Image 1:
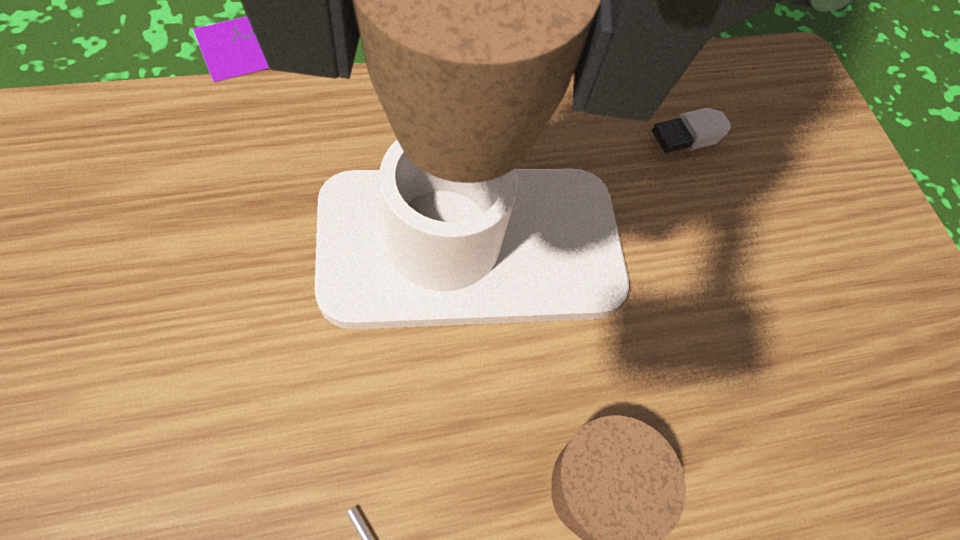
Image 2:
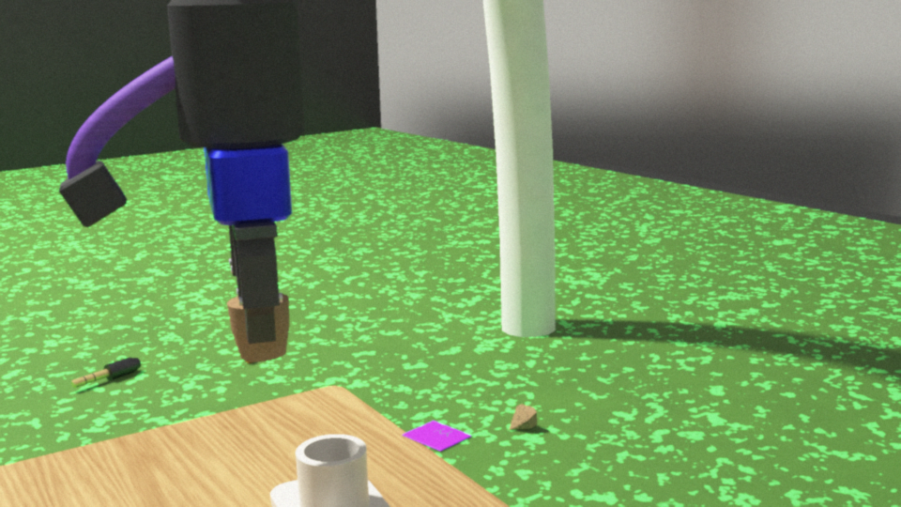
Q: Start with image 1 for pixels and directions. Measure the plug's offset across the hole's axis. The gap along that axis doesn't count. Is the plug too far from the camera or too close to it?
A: Too close to the camera, by 34 mm.
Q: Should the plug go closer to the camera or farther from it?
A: Farther
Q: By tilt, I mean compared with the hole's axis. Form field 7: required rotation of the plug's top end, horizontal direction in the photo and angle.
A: Right, 2°
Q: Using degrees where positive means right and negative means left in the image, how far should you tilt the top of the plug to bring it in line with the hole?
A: 2°
